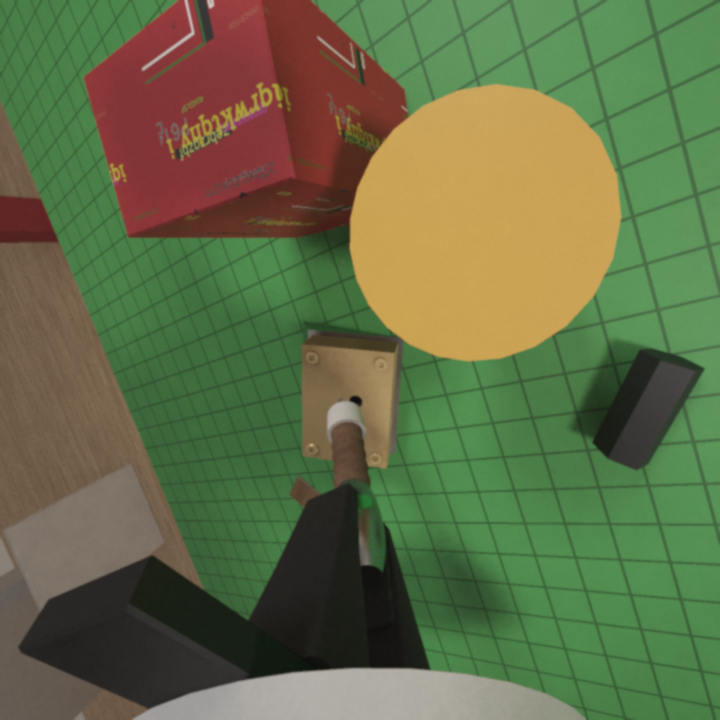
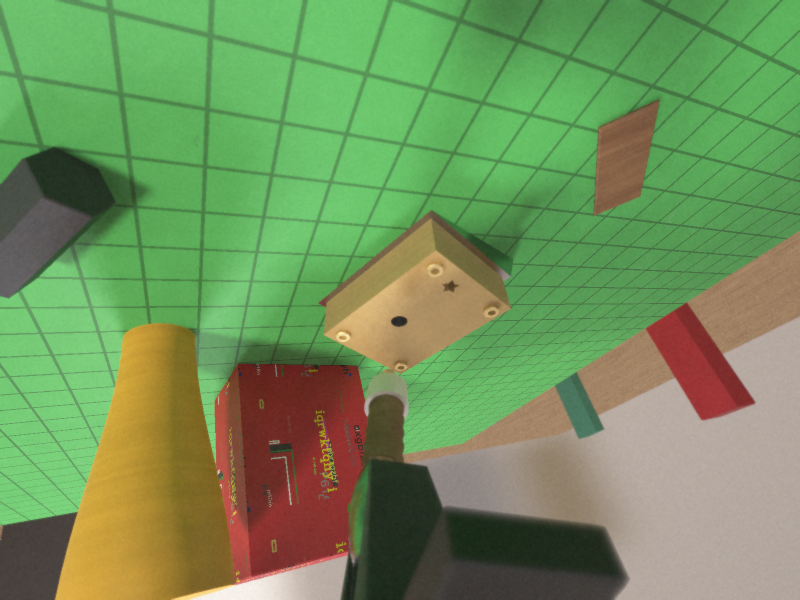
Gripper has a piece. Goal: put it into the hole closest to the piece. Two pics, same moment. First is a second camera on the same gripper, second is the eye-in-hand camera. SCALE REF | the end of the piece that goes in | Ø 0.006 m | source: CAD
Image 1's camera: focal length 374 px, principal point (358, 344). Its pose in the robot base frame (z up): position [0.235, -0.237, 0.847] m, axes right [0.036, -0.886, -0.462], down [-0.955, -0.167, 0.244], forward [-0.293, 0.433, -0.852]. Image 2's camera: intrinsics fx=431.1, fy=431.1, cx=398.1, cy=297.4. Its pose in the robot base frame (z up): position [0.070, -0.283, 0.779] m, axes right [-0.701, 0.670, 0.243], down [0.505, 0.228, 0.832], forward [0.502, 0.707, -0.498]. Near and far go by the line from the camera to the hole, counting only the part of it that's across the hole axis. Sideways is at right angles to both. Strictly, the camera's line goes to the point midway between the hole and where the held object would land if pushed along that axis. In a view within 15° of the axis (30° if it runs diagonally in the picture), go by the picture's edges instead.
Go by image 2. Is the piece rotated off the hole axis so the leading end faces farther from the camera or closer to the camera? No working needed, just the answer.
farther
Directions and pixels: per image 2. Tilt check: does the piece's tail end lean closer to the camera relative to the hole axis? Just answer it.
yes
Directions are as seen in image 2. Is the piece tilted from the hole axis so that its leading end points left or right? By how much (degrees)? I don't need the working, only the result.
3 deg right
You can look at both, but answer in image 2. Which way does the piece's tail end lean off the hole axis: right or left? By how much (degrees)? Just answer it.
3 deg left
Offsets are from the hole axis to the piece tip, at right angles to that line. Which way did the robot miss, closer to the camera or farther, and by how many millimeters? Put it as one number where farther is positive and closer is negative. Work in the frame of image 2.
+7.1 mm
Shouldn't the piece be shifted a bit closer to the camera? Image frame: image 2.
Yes
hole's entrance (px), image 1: (355, 401)
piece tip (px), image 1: (343, 402)
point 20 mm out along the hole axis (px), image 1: (346, 422)
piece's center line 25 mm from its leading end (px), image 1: (348, 446)
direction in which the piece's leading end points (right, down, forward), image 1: [-0.11, -0.50, 0.86]
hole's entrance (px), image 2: (399, 321)
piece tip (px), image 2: (388, 375)
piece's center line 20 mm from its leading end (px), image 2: (386, 412)
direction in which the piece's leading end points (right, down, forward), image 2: [0.02, -0.43, 0.90]
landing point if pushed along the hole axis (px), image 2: (387, 333)
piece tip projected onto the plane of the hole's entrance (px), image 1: (352, 384)
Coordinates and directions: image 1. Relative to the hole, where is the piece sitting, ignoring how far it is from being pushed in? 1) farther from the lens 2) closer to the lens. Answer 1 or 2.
2
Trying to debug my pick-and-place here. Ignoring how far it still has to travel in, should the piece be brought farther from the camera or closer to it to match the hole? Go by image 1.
Farther
